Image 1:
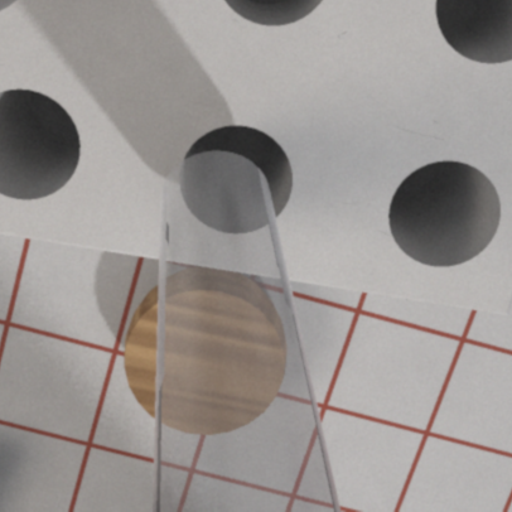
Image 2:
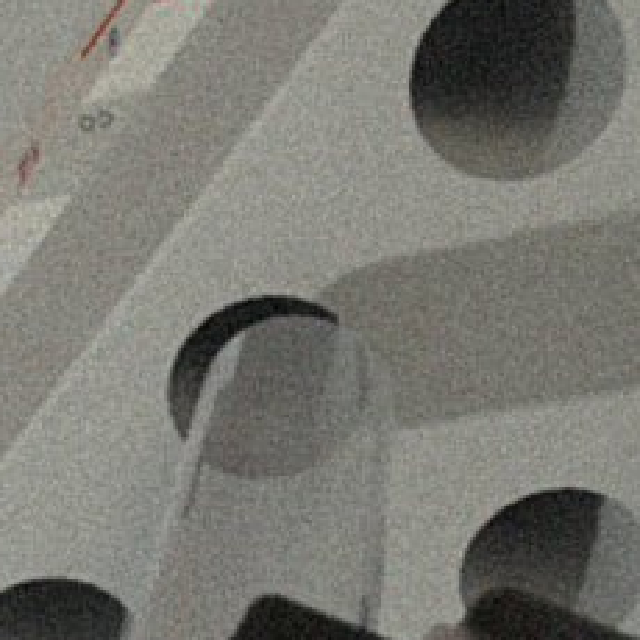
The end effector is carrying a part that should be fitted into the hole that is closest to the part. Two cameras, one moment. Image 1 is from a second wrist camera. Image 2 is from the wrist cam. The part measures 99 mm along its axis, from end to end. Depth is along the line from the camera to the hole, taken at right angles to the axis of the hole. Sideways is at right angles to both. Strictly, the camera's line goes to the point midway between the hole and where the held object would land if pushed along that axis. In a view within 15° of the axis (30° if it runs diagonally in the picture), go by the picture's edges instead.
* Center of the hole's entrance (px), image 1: (236, 180)
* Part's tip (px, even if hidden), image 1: (215, 197)
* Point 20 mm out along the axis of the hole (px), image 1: (234, 218)
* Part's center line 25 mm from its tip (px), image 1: (223, 285)
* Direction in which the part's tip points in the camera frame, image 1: [-0.09, -0.42, 0.90]
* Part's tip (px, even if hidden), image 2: (298, 402)
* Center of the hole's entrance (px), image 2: (267, 389)
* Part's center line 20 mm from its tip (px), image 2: (281, 494)
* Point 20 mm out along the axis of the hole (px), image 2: (296, 478)
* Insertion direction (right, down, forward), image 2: [-0.01, -0.46, 0.89]
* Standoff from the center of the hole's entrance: 9.8 mm
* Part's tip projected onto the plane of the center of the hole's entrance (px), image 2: (284, 361)
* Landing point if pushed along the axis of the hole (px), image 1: (217, 179)

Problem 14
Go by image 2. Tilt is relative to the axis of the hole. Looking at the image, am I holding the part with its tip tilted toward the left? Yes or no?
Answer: No

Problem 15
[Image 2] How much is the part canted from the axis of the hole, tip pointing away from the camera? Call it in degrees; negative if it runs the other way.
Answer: 5

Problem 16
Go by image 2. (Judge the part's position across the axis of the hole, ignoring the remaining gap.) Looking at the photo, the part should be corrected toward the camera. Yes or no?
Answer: No
